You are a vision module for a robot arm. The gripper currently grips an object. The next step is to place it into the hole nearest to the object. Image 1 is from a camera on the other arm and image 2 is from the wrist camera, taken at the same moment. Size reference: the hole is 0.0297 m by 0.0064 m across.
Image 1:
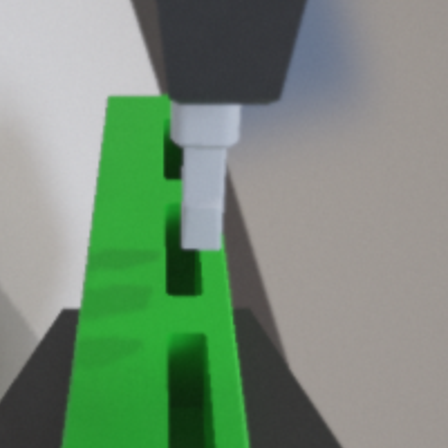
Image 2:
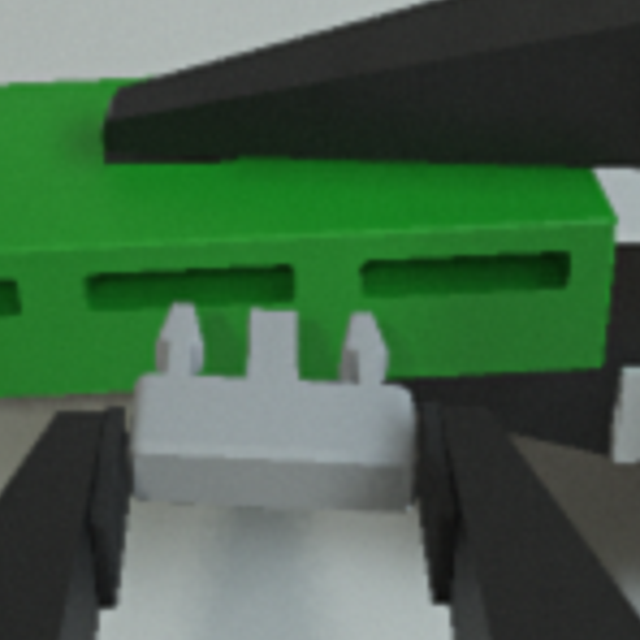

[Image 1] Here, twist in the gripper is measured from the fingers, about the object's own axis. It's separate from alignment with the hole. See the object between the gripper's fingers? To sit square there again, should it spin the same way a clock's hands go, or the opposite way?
It should spin the opposite way to a clock's hands, by 4°.
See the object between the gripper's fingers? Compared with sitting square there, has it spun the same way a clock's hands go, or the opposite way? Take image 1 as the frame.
It has spun the same way as a clock's hands, by 4°.
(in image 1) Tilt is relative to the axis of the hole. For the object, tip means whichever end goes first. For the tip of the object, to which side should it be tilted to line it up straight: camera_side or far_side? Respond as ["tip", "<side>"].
["tip", "far_side"]
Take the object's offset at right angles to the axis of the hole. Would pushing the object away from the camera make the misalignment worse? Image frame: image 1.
No
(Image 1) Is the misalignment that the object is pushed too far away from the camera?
No
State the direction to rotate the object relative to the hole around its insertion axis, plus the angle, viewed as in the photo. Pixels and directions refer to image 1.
counterclockwise, 6°
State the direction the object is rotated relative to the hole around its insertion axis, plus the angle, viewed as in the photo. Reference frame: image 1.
clockwise, 6°
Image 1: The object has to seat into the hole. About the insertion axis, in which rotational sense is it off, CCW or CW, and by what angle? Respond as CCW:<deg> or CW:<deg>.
CW:6
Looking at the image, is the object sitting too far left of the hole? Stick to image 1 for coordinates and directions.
No
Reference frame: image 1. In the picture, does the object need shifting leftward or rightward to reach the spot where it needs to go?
It needs shifting leftward.
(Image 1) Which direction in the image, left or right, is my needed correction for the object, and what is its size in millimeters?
Left, 3.6 mm
